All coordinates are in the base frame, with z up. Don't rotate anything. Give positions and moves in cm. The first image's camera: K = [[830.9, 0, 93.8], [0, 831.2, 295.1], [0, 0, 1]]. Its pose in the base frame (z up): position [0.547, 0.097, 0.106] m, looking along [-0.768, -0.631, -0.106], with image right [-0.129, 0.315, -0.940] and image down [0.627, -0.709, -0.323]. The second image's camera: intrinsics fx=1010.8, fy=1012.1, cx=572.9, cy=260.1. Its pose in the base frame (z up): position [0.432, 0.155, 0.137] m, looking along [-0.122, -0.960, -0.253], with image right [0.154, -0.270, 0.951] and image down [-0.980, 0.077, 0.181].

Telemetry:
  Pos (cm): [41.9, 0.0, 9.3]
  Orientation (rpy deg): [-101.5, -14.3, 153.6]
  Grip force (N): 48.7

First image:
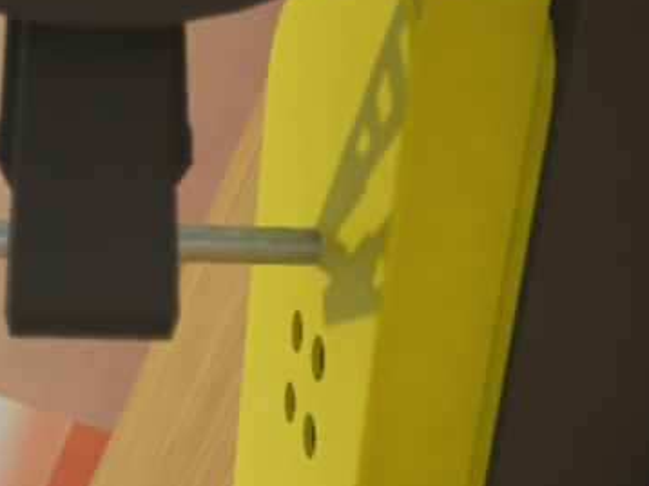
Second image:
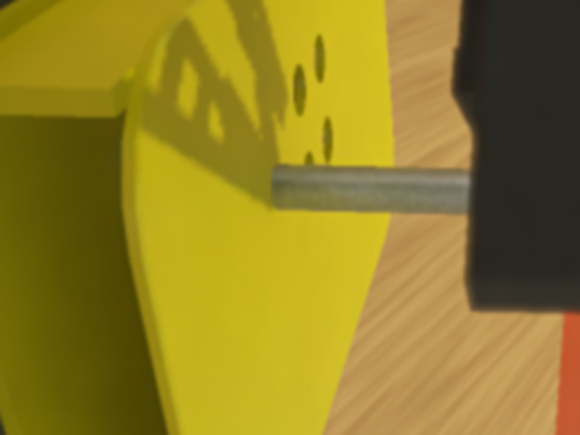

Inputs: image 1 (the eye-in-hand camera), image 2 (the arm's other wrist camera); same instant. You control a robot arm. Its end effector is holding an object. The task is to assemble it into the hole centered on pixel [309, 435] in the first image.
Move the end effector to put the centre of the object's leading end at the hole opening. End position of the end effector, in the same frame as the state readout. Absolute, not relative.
[44.0, -2.7, 8.2]

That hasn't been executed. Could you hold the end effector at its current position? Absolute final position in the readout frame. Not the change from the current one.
[41.9, 0.0, 9.3]
